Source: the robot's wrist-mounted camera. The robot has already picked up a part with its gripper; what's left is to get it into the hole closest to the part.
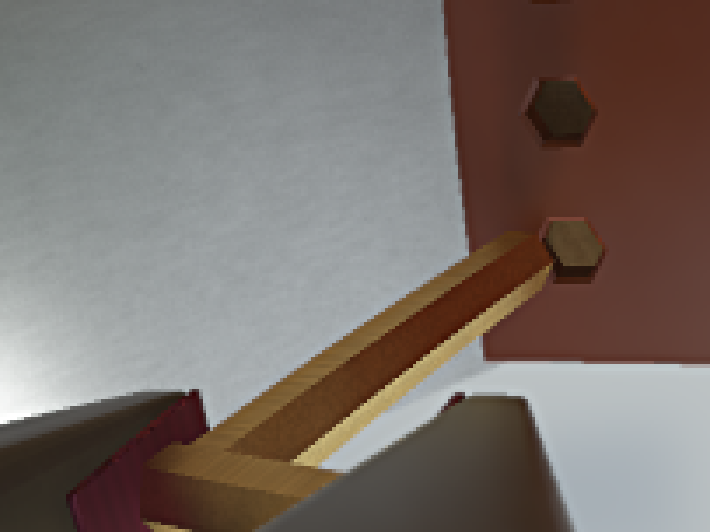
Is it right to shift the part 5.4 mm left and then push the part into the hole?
No. That move goes the wrong way. Swing the part's tail end 10° right and 3° down in the image, pivoting on its tip. Move the part 5.4 mm right. Then slide it straight in.
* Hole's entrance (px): x=568, y=250
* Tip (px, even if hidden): x=526, y=258
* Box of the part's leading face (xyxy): [502, 234, 550, 282]
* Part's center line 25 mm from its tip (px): x=428, y=326
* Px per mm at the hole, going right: 6.9
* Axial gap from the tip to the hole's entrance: 2.8 mm
